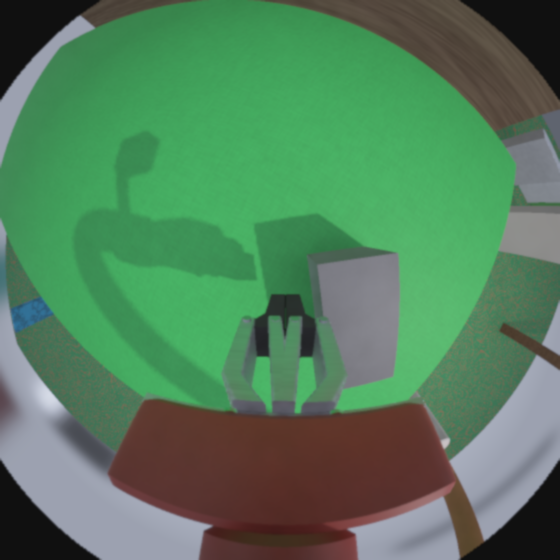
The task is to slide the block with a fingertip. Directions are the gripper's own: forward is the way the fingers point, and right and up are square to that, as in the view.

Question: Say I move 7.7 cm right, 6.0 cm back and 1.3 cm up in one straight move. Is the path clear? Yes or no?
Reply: No

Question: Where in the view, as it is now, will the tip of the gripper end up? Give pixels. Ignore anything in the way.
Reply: (434, 343)

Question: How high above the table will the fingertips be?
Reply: 11.1 cm

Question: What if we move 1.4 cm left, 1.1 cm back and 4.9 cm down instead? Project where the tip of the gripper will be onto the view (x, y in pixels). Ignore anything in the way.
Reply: (266, 367)

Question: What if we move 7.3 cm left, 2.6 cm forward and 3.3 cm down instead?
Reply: (207, 321)

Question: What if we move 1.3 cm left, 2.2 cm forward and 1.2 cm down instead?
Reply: (269, 306)

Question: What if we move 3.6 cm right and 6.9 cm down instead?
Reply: (324, 372)
